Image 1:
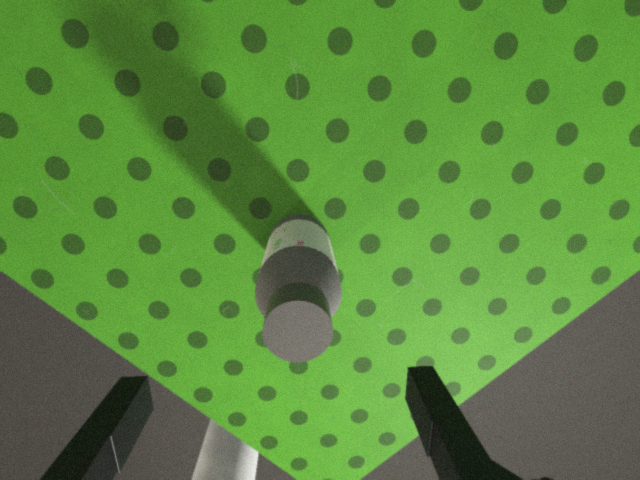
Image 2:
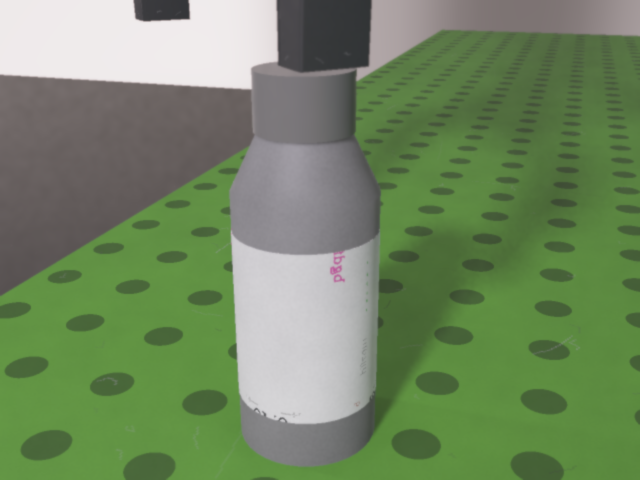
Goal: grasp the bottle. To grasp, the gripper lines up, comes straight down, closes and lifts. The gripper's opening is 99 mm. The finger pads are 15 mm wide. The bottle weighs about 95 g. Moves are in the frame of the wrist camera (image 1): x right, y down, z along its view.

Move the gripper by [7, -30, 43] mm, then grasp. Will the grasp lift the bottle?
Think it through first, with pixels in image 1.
Open fingertips: [204, 296] and [398, 291]
Their height above the table: 70 mm
Way in: clear.
The fingers overlap it by 41 mm from their tips.
Width at the pads: 41 mm
Once gripped, the pads press on it head-on.
Weight: about 95 g
Center of mass: [299, 271], 4 mm horizontally from the middle of where it's gripped
The pads can hold that.
Answer: Yes

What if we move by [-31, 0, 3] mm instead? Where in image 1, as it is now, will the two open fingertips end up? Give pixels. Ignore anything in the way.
[75, 389] and [327, 379]

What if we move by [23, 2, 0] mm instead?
[211, 397] and [464, 387]

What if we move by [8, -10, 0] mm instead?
[173, 366] and [427, 357]
